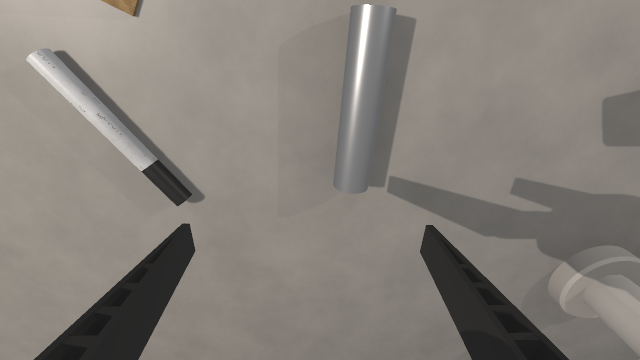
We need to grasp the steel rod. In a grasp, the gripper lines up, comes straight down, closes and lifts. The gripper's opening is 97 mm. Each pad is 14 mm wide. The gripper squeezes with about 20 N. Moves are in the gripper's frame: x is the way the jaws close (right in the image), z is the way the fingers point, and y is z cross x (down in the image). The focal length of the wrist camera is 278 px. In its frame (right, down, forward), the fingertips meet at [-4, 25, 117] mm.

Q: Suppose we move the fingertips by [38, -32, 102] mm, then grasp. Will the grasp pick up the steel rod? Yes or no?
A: No
